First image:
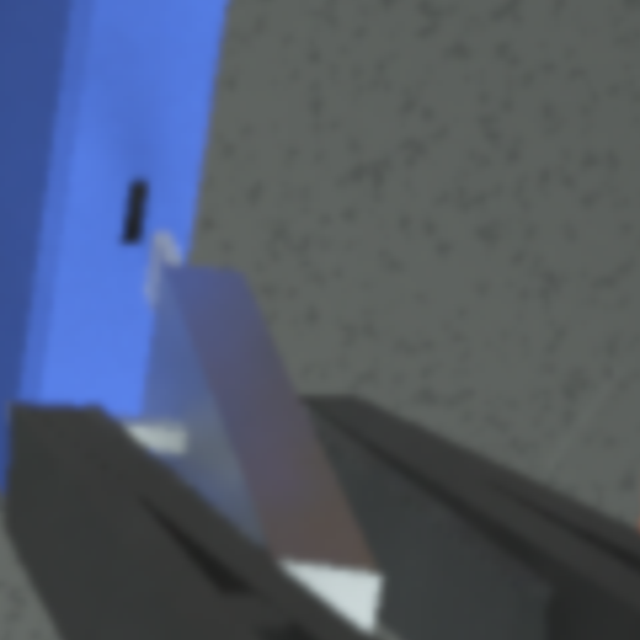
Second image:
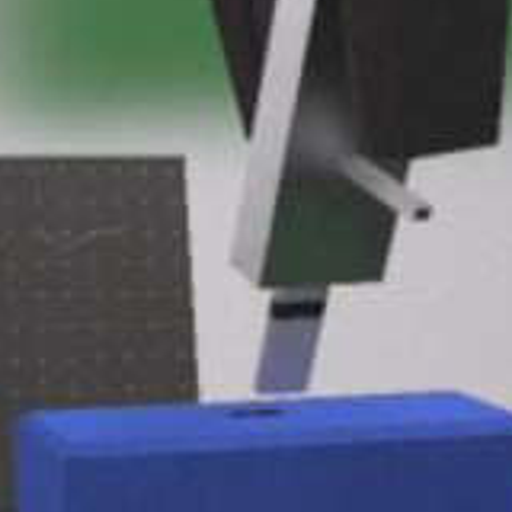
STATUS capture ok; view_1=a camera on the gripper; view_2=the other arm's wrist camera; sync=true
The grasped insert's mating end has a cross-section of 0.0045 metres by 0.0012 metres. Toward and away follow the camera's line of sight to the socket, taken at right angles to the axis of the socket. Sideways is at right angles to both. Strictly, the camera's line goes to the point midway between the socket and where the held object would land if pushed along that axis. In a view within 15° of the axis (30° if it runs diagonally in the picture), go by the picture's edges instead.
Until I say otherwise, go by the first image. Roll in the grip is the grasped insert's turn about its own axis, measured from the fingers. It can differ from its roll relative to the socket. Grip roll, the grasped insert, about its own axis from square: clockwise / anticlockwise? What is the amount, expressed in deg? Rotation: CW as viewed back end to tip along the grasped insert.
0.1 degrees clockwise

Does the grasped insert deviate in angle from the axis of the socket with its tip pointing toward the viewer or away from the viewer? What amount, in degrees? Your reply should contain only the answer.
14.2 degrees away

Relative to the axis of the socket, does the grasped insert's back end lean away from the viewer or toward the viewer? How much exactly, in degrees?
14.2 degrees toward

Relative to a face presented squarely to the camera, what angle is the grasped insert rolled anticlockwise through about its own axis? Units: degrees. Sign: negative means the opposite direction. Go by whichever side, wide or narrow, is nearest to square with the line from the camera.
-25.0

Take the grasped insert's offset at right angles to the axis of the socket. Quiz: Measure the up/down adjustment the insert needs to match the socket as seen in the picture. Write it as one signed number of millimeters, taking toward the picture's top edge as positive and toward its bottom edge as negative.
+1 mm

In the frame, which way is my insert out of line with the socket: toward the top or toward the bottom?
bottom

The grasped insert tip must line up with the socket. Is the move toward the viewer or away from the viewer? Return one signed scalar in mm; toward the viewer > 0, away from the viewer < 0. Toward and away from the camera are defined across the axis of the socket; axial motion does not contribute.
3

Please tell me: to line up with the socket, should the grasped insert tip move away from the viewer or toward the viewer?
Toward

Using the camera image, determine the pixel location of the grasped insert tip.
(157, 262)

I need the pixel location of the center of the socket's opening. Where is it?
(135, 213)

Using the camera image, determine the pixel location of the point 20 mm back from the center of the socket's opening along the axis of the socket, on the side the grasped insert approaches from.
(304, 373)

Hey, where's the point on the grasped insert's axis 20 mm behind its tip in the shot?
(217, 421)

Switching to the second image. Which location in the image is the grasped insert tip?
(279, 390)

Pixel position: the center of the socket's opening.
(256, 413)

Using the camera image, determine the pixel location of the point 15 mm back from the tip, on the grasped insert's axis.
(312, 234)

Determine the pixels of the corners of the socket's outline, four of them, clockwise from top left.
(224, 412), (278, 409), (288, 414), (234, 417)

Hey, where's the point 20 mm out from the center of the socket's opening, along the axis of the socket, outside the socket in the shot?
(258, 178)

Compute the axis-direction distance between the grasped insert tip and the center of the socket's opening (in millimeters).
1

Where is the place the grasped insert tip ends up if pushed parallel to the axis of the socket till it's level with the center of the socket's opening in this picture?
(279, 407)

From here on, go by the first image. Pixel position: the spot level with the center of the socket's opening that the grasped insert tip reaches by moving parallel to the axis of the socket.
(147, 252)

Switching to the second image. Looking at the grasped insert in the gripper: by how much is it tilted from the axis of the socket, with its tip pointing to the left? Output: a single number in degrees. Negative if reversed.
8.7

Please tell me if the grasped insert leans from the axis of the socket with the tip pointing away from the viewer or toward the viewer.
Away

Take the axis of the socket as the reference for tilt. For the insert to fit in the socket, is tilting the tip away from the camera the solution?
No
